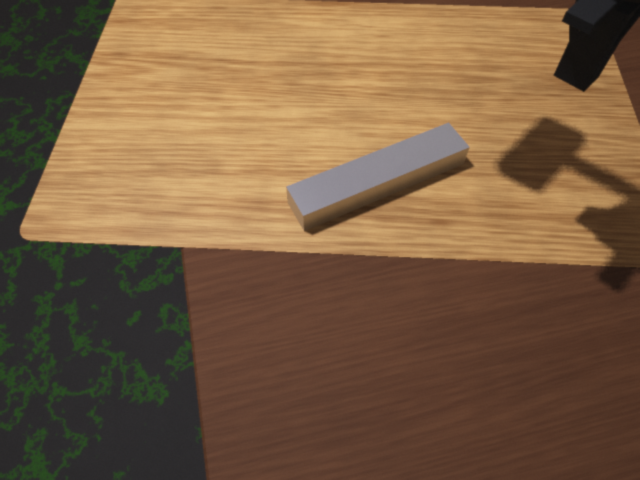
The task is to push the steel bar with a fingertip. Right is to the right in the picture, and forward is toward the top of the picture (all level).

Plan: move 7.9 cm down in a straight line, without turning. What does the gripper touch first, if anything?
Nothing
